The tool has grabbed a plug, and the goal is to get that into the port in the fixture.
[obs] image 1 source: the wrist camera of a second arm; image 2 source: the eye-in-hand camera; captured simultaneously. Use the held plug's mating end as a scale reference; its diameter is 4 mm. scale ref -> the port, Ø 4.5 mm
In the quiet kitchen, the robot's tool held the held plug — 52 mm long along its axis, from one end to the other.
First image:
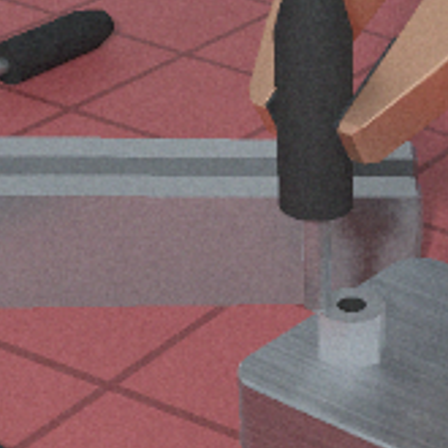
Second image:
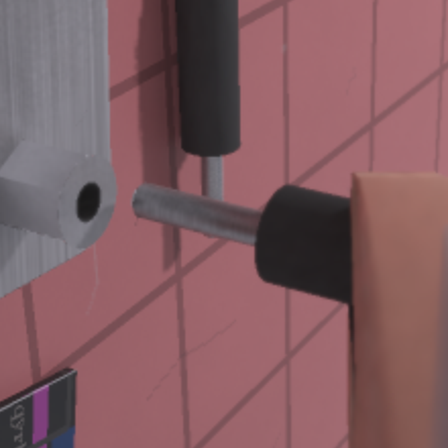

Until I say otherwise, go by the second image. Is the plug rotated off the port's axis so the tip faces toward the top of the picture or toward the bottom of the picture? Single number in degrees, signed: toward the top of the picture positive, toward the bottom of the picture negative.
0
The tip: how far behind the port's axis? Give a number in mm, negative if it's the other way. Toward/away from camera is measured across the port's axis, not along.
6
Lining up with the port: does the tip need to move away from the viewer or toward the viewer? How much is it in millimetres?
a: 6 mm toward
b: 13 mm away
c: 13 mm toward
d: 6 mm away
a
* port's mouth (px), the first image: [351, 304]
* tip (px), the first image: [318, 307]
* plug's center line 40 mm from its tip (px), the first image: [313, 65]
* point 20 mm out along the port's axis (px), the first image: [351, 191]
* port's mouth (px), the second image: [88, 202]
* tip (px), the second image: [138, 199]
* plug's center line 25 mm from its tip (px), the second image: [338, 248]
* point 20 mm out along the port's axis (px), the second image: [248, 242]
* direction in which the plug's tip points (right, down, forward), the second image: [-0.88, -0.22, 0.43]
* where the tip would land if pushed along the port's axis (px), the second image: [122, 195]
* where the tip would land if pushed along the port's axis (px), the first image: [318, 319]
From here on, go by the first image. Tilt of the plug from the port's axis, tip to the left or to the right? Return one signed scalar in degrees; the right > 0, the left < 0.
0
